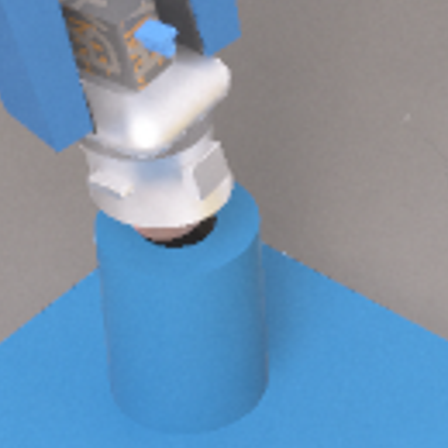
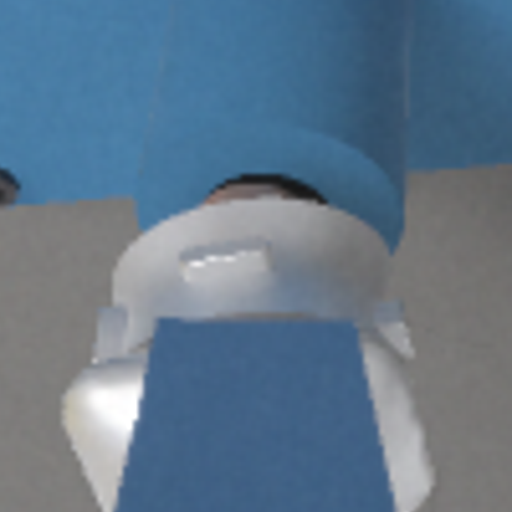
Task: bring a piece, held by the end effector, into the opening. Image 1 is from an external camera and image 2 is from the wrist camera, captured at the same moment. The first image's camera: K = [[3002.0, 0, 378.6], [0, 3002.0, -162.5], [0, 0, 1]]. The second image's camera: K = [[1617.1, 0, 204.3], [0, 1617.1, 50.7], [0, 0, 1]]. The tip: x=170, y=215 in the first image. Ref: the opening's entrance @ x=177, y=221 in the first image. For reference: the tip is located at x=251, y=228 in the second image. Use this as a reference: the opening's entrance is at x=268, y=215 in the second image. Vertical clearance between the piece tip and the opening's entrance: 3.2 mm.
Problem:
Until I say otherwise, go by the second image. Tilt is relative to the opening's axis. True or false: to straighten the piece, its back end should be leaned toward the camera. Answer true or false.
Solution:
false

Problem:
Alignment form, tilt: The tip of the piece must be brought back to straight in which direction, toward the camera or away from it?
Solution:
The tip must be brought back 9° toward the camera.

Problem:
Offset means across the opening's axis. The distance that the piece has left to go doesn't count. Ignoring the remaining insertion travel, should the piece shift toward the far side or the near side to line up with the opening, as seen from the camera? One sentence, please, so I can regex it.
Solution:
It should shift toward the far side.

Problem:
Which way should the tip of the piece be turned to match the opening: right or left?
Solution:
Right

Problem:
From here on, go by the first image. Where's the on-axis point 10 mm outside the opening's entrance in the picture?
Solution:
x=173, y=172

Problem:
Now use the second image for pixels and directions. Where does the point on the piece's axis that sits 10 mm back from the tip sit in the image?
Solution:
x=251, y=305

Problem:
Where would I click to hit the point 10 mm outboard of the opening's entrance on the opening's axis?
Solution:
x=259, y=300

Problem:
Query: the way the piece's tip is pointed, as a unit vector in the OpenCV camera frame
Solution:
[0.03, -0.59, 0.81]

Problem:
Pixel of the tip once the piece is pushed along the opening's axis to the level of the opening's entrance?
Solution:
x=254, y=201

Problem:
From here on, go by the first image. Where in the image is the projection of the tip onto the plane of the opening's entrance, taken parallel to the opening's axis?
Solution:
x=171, y=231
